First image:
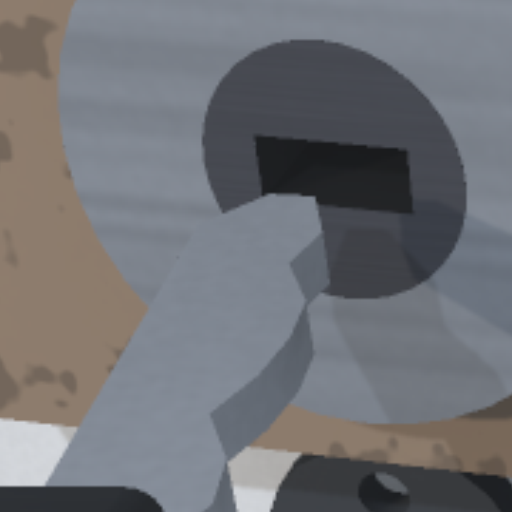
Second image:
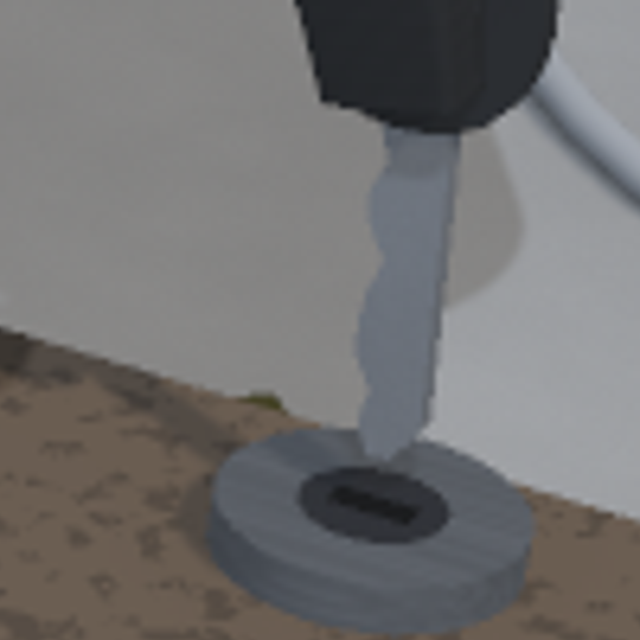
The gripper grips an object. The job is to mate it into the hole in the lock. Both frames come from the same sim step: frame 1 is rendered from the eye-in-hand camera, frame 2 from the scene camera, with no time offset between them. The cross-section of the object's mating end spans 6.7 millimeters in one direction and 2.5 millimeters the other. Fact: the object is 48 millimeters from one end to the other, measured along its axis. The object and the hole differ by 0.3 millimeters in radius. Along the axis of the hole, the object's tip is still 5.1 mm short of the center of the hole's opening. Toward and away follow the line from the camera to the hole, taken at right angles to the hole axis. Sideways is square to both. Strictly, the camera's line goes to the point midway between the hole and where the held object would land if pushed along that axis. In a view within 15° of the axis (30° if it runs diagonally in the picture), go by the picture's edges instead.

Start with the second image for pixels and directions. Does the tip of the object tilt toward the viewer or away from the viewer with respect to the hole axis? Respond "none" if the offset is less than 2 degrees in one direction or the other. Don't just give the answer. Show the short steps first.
Tip at (383, 452)
20 mm back along its center line: (407, 225)
If it were straight, that would be at (422, 234)
The difference has a component of 6.9 px away from the viewer
At about 5.48 px/mm, that's 6.9 / 5.48 = 1.3 mm
Its tail end leans asin(1.3 / 20) = 4° that way, so its tip points toward the viewer
Final answer: Toward

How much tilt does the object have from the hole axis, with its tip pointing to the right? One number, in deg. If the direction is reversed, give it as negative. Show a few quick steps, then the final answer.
Tip at (383, 452)
20 mm back along its center line: (407, 225)
If it were straight, that would be at (422, 234)
The difference has a component of 16.1 px to the left
At about 12.54 px/mm, that's 16.1 / 12.54 = 1.3 mm
Its tail end leans asin(1.3 / 20) = 4° that way, so its tip points to the right
Final answer: 4

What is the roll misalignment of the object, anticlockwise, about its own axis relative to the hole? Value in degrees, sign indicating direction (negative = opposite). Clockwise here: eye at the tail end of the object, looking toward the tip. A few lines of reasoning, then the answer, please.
Across its tip, its midline runs from (371, 449) to (394, 454)
Matched to the hole, that would run from (371, 449) to (394, 454)
So it's rolled about 0°
Final answer: 0

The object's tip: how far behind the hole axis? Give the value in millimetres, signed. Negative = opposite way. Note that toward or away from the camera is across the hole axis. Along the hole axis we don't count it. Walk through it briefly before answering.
The second image: tip at (383, 452), hole at (373, 505)
The first image: tip at (296, 221), hole at (334, 174)
Let g be the gap along the axis, d the offset away from the second image's camera, and s the offset to the right in the second image
s ≈ 0.0 mm
In the second image it looks 4.4 mm out along the axis: 0.88 g + 0.48 d = 4.4
In the first image it looks -0.1 mm across the axis (right is positive): 0.82 d - 0.57 s = -0.1
Solving: g = 5.1 mm, d = -0.1 mm
Final answer: -0.1
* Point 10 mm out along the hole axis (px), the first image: (258, 274)
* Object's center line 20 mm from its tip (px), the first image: (160, 482)
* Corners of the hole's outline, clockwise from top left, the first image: (253, 134), (407, 149), (413, 214), (263, 199)
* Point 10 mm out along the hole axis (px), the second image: (392, 399)
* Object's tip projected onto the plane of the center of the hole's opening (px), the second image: (373, 506)
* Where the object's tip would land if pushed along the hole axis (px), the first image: (333, 172)
